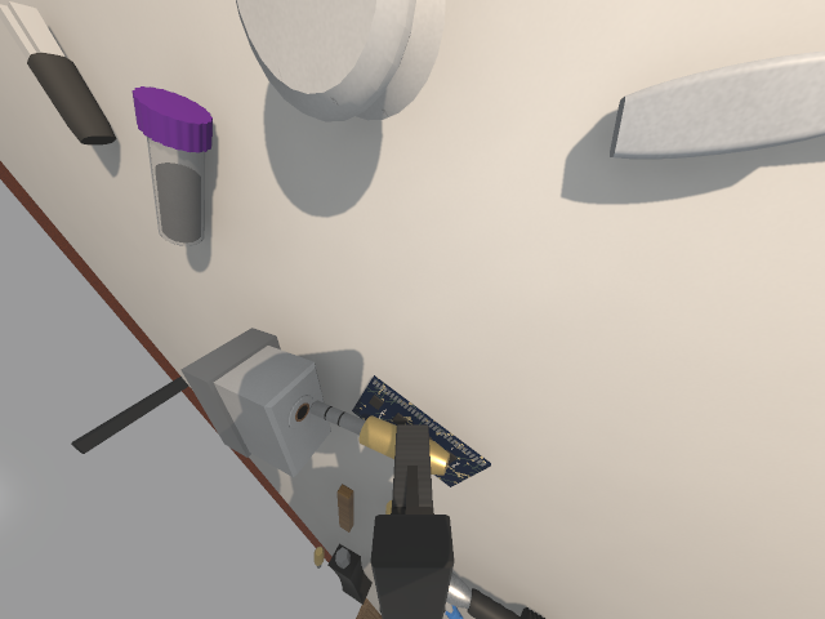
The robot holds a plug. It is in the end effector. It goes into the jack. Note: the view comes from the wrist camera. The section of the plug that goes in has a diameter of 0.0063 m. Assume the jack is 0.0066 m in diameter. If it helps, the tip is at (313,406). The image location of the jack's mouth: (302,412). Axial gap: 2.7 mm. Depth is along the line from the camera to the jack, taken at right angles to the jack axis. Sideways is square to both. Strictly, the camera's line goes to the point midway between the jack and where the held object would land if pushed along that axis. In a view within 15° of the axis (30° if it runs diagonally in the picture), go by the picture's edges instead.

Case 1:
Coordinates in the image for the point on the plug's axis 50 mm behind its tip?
(408,447)
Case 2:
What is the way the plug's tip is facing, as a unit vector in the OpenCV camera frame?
[-0.91, -0.21, 0.36]
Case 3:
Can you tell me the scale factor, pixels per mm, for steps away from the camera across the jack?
1.2
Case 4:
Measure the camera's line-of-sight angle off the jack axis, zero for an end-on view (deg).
56°
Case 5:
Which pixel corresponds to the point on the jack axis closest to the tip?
(306,414)
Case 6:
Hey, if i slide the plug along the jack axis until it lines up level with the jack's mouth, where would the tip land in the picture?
(309,404)
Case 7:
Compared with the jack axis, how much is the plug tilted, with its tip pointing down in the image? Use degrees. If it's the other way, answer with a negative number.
0
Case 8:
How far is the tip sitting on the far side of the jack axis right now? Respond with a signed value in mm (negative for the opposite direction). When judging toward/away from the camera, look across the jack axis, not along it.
2
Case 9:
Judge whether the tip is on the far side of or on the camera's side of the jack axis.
far side
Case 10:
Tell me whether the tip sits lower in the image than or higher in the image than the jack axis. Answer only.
higher
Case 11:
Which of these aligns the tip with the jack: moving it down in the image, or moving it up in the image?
down
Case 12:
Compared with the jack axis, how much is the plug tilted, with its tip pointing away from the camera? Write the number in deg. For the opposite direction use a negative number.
0
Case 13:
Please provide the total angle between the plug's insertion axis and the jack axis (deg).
0°
